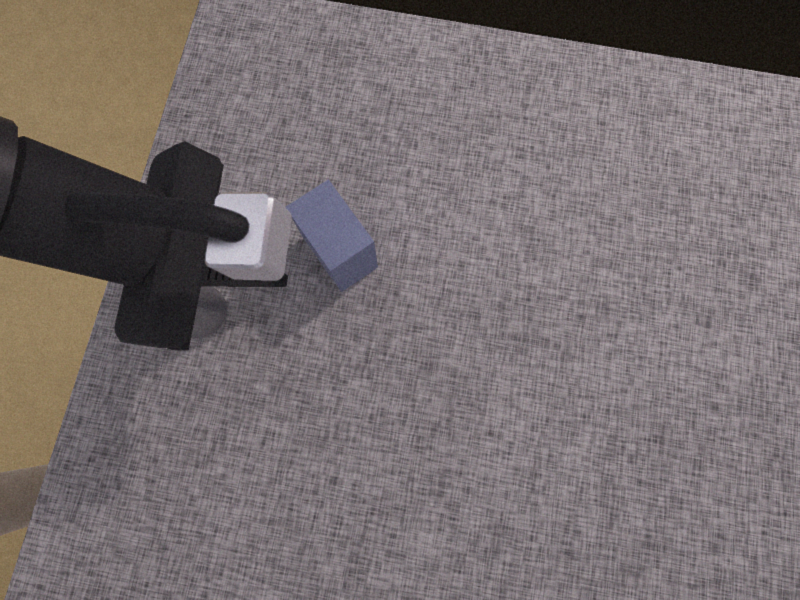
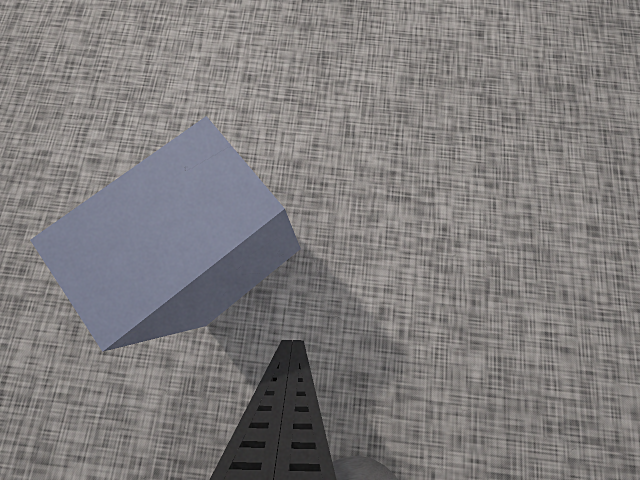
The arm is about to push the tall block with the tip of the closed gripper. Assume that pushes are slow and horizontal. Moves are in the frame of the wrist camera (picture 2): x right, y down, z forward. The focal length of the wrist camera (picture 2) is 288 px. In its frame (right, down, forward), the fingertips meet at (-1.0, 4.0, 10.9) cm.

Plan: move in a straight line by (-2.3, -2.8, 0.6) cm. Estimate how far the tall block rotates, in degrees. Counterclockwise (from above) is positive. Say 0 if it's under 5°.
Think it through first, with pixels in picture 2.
The push goes from (292, 345) to (236, 269).
In picture 2, it goes mostly up.
The center of mass is at (206, 245). Projected to the push's height, it's at (220, 252).
The push's line passes through the center of mass.
Pushing up, through the center of mass, slides it with almost no turn.
Answer: 0

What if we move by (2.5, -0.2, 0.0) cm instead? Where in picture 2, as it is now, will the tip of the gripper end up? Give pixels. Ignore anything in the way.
(359, 340)

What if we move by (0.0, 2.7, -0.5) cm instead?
(291, 427)
